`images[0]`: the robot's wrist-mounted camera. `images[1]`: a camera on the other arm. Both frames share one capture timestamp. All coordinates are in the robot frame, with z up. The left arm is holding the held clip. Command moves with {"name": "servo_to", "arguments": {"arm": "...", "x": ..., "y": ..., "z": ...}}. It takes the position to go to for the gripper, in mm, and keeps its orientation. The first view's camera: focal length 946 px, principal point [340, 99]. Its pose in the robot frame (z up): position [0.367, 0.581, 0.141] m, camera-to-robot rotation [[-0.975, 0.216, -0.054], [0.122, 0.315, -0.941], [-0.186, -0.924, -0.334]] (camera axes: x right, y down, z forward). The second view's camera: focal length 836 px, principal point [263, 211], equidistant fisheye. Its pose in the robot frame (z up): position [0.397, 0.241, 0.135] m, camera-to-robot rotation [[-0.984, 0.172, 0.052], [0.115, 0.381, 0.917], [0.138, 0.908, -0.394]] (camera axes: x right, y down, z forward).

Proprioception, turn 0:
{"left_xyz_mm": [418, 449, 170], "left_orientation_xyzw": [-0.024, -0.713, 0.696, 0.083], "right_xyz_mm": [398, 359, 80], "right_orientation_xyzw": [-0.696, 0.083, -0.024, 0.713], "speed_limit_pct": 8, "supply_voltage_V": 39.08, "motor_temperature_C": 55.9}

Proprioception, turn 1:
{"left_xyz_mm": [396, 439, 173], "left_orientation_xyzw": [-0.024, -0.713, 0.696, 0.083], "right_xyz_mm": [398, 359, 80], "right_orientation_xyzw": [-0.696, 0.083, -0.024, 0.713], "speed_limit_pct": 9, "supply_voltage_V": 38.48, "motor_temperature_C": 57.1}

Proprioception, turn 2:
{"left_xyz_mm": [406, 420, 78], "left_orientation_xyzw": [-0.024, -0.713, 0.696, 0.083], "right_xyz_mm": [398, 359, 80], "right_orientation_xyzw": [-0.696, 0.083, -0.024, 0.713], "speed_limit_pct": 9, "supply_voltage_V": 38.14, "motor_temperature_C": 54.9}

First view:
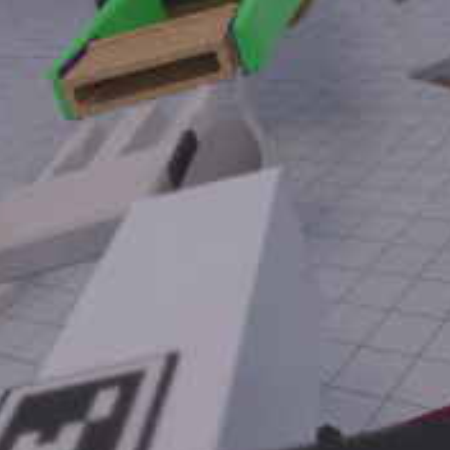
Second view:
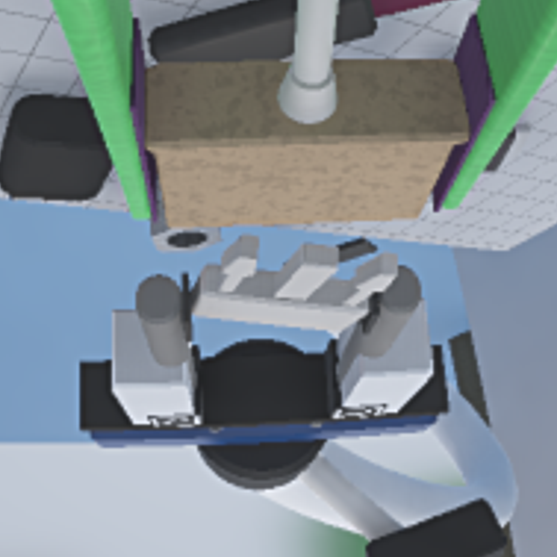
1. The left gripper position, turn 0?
[418, 449, 170]

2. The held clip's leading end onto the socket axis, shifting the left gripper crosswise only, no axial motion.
{"name": "servo_to", "arguments": {"arm": "left", "x": 413, "y": 419, "z": 78}}
